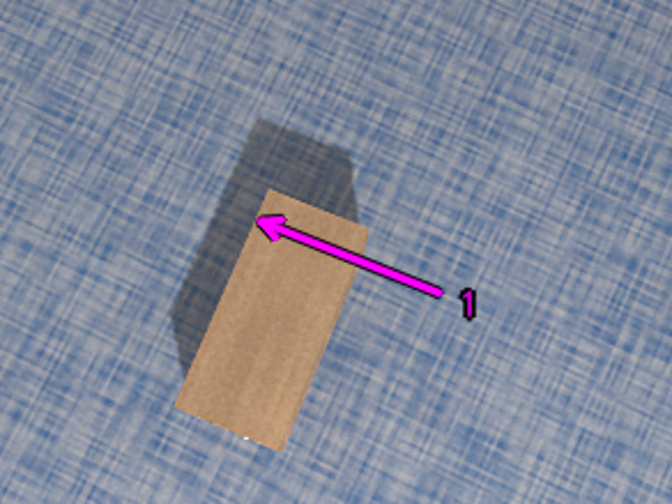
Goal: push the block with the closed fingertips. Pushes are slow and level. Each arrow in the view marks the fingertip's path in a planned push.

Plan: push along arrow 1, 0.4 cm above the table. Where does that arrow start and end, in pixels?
From [439, 292] to [261, 221]

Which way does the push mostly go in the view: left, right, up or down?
left

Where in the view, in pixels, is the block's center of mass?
[275, 326]

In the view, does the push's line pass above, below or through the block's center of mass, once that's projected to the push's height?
Above it

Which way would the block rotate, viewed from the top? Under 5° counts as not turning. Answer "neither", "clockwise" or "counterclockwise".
counterclockwise
